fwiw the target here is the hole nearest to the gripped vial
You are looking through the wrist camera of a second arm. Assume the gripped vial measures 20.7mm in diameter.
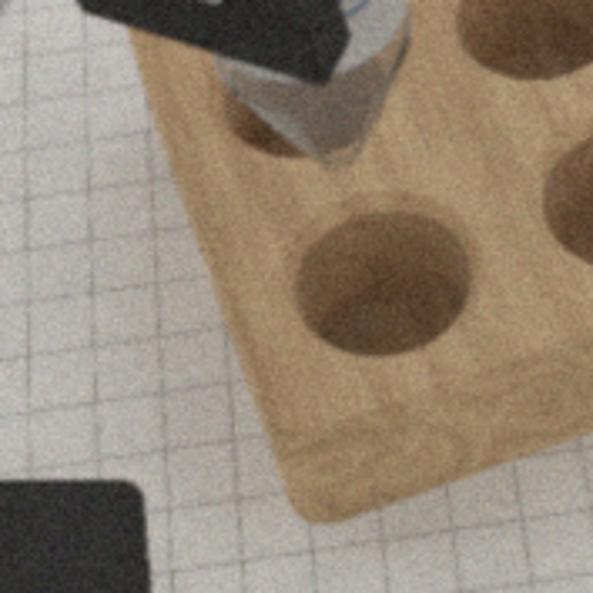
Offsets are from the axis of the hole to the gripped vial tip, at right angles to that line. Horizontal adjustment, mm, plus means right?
2 mm

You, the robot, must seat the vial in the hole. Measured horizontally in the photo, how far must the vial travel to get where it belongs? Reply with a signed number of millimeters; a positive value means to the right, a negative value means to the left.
+2 mm

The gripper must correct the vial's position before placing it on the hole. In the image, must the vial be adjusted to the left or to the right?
To the right

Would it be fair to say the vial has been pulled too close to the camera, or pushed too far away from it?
pulled

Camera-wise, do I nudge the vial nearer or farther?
farther

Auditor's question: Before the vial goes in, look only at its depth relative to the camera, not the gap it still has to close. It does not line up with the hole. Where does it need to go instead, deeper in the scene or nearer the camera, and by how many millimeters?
Deeper in the scene, 3 mm
